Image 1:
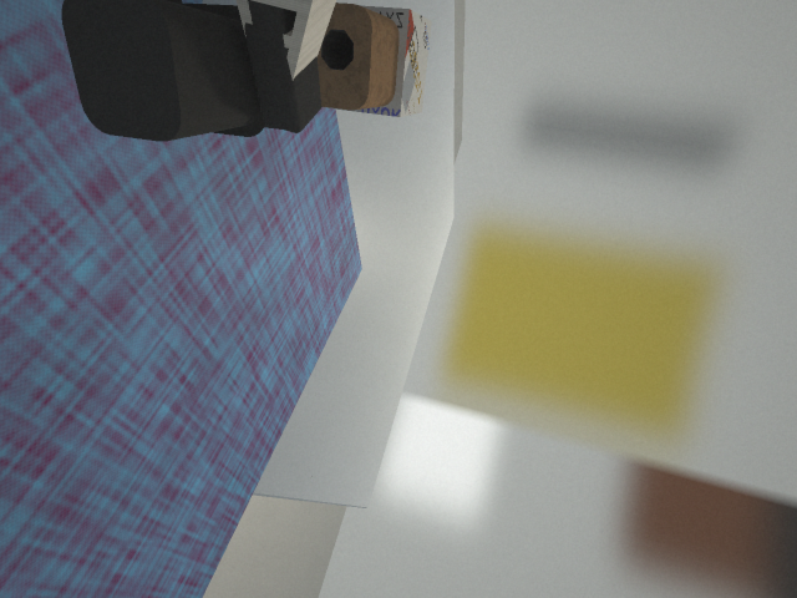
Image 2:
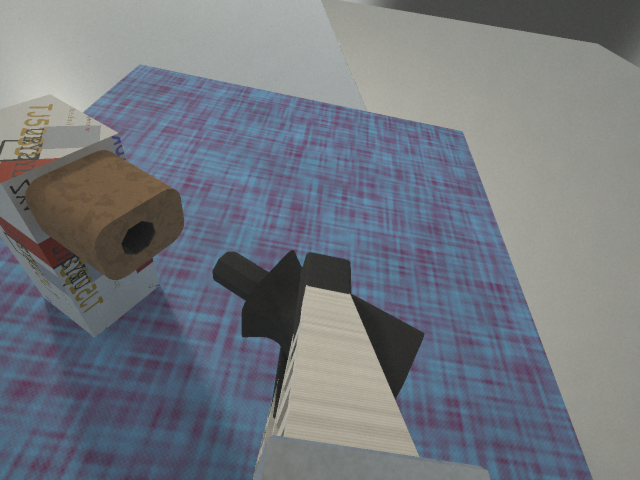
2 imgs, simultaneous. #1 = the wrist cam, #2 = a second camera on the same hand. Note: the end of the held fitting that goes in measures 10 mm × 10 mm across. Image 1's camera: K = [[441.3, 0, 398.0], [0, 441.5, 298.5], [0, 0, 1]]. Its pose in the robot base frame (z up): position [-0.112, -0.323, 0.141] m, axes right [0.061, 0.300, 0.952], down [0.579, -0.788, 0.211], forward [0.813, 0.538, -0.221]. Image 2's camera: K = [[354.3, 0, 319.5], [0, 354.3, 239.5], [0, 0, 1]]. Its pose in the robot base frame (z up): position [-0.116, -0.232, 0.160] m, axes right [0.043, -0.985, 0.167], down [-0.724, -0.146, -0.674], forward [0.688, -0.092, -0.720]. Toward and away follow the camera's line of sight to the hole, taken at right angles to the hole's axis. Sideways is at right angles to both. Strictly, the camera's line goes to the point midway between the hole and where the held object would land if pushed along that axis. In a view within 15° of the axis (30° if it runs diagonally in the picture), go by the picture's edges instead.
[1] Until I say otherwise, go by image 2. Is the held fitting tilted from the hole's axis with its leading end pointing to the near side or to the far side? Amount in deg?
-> 0°
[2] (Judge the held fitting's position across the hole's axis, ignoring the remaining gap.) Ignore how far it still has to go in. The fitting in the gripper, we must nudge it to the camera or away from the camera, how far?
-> To the camera, 4 mm.
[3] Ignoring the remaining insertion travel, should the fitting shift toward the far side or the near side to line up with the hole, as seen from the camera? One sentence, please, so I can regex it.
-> It should shift toward the near side.
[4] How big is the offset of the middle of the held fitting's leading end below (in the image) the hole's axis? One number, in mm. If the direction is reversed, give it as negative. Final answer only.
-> -7
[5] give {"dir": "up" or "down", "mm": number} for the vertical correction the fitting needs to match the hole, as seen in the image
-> {"dir": "down", "mm": 7}
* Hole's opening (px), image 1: (337, 50)
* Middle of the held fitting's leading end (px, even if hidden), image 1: (297, 76)
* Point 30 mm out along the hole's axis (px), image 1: (291, 42)
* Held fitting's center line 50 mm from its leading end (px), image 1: (166, 71)
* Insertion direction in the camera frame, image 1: [0.29, -0.42, 0.86]
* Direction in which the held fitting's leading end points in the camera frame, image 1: [0.29, -0.42, 0.86]
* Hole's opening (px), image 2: (139, 238)
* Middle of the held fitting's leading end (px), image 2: (223, 264)
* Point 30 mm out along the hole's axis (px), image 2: (213, 287)
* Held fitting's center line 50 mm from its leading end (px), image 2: (366, 355)
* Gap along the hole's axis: 26 mm
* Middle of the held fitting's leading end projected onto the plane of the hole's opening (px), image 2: (160, 224)
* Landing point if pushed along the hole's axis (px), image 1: (335, 77)
